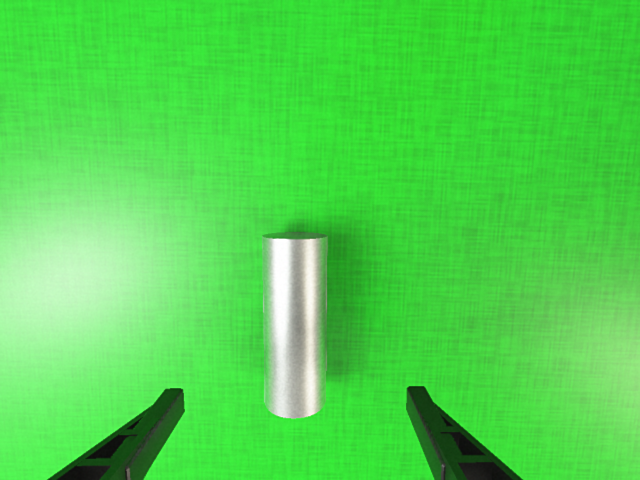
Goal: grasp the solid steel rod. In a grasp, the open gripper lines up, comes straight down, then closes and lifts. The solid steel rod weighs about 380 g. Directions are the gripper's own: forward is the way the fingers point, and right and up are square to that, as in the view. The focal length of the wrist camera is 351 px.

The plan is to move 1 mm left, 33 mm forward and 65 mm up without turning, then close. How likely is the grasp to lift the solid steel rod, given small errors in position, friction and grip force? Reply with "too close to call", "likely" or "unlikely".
too close to call

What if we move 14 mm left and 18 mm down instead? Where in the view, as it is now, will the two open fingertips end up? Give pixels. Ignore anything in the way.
(152, 442) and (369, 440)

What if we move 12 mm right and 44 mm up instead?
(209, 290) and (440, 288)

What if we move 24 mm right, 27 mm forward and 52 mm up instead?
(254, 257) and (447, 256)

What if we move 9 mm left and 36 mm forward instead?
(194, 357) and (370, 356)

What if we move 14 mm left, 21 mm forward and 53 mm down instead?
(177, 479) and (362, 477)
